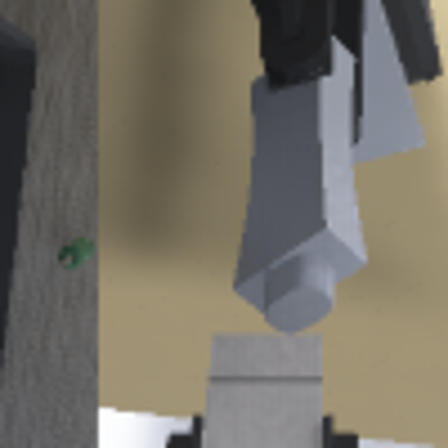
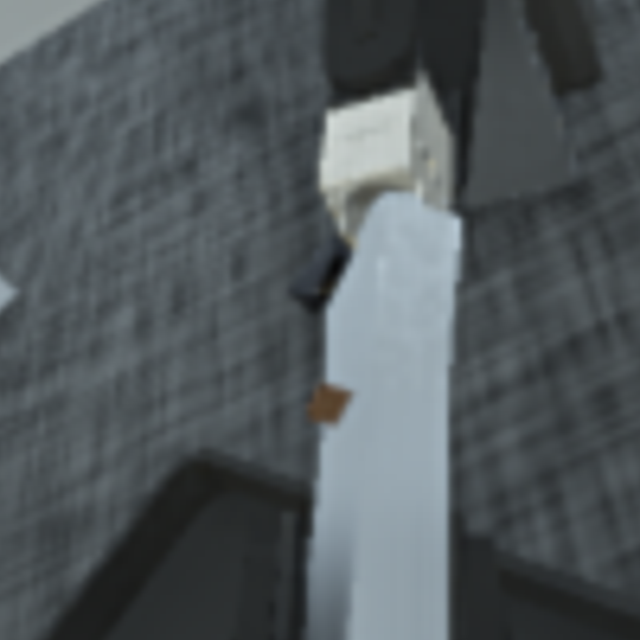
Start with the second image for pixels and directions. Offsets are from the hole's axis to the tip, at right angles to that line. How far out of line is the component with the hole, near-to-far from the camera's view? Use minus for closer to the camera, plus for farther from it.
-4.9 mm
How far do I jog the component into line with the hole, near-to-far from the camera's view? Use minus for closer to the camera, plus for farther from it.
+4.9 mm
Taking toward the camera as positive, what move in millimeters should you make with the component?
-4.9 mm
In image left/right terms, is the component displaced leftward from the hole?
No
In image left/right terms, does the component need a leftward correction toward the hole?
Yes
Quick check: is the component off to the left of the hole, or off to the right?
It's off to the right.
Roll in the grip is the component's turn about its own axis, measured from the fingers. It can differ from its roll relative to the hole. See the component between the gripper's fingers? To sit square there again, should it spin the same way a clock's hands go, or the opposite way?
It should spin the opposite way to a clock's hands, by 22.4°.
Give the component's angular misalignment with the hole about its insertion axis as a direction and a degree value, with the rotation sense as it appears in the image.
clockwise 41.1 deg
